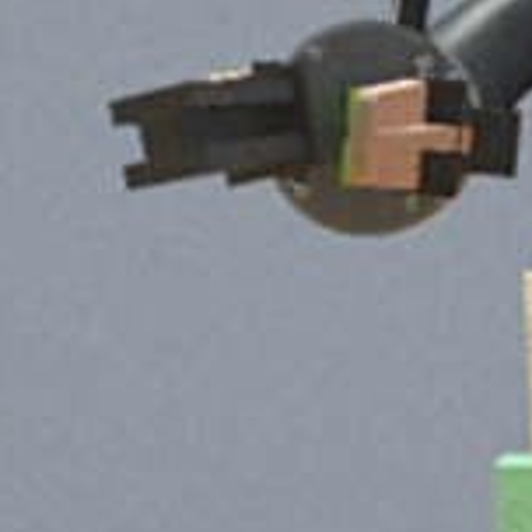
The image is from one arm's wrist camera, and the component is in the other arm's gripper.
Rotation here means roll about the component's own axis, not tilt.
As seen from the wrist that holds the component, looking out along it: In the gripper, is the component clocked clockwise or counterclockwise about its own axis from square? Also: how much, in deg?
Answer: 19° clockwise
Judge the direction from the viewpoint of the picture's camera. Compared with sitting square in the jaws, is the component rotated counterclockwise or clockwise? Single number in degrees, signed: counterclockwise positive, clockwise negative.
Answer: +19
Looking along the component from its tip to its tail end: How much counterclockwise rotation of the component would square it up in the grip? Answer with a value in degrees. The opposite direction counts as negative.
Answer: -19
